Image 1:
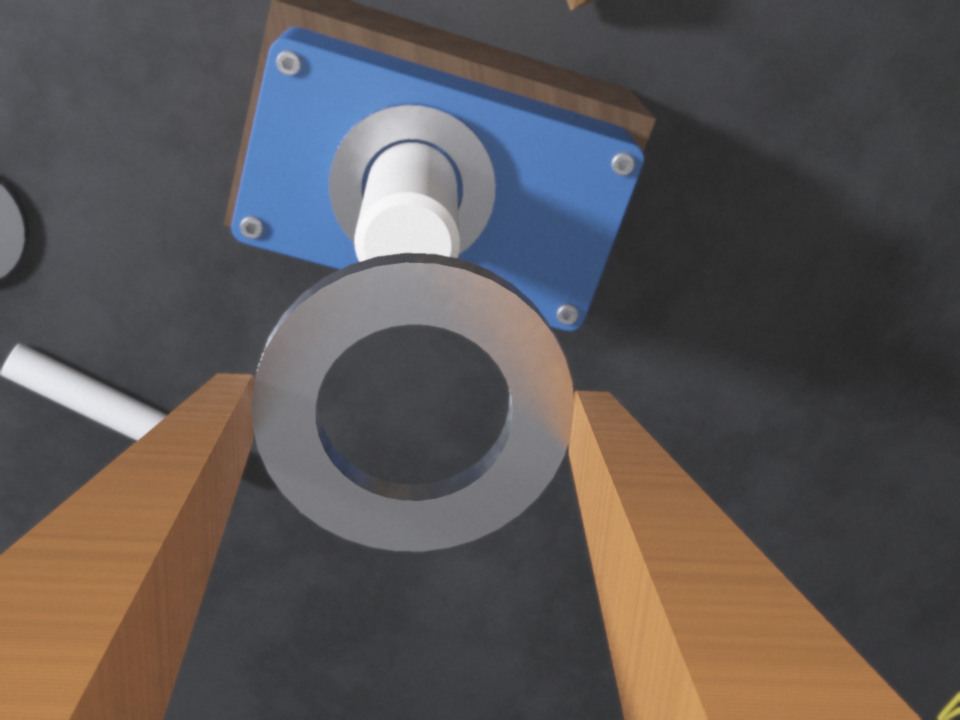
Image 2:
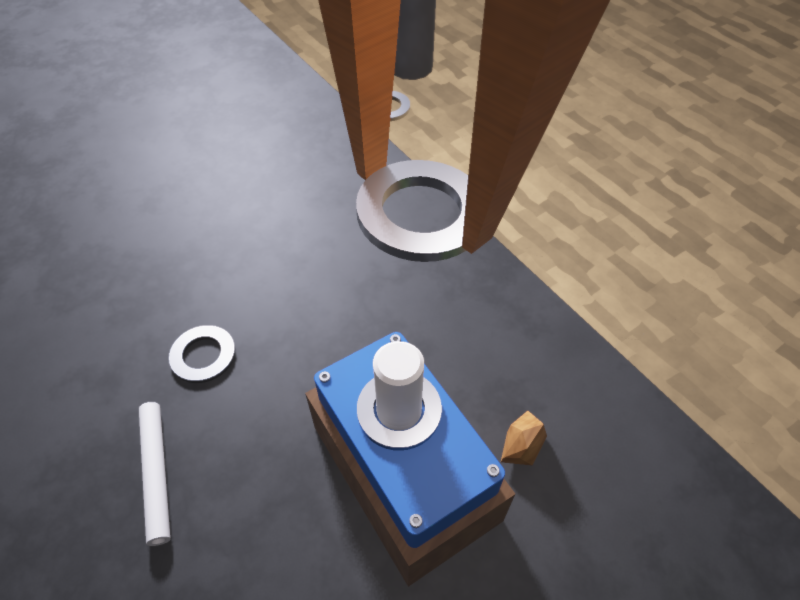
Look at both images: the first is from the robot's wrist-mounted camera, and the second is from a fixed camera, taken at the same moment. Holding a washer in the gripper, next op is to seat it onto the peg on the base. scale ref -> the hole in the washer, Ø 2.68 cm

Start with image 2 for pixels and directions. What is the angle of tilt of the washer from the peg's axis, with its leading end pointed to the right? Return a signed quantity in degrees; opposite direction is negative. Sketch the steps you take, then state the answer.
Leading end at (421, 213)
10 mm back along its center line: (423, 191)
If it were straight, that would be at (421, 191)
The difference has a component of 1.4 px to the right
At about 3.08 px/mm, that's 1.4 / 3.08 = 0.5 mm
Its tail end leans asin(0.5 / 10) = 3° that way, so its leading end points to the left
Answer: -3
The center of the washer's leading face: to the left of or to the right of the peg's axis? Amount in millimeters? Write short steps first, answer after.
Leading end at (421, 213), peg at (398, 360)
Gap along the axis ≈ 90.4 mm
Pushed straight on, it lands at (416, 354)
Its miss has a component of 17.7 px to the right
Scale that way ≈ 2.19 px/mm
Offset = 17.7 / 2.19 = 8.1 mm
Answer: 8.1 mm right
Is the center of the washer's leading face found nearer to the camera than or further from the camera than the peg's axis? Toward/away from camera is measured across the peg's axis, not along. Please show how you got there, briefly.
Image 2: leading end at (421, 213), peg at (398, 360)
Image 1: leading end at (414, 401), peg at (407, 246)
Let g be the gap along the axis, d the offset away from image 2's camera, and s the offset to the right in image 2
s ≈ 8.1 mm
In image 2 it looks 49.6 mm out along the axis: 0.52 g + 0.86 d - 0.02 s = 49.6
In image 1 it looks 21.4 mm out along the axis: 0.33 g - 0.65 d - 0.68 s = 21.4
Solving: g = 89.2 mm, d = 3.9 mm
Answer: Further
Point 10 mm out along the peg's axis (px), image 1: (405, 261)
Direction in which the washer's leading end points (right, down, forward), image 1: [-0.07, -0.40, 0.92]
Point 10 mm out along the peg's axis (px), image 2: (398, 349)
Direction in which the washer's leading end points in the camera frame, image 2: [-0.04, 0.60, 0.80]
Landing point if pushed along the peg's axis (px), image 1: (423, 211)
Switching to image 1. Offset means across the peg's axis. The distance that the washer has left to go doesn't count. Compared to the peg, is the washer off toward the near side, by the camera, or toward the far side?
Toward the near side, 8.4 mm.
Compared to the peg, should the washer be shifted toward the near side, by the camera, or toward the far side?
Toward the far side, 8.4 mm.
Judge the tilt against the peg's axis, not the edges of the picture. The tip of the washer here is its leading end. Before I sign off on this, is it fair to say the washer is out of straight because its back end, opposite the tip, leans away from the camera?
No
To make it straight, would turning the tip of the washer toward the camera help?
Yes
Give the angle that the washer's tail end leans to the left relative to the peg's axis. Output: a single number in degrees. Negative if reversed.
-2
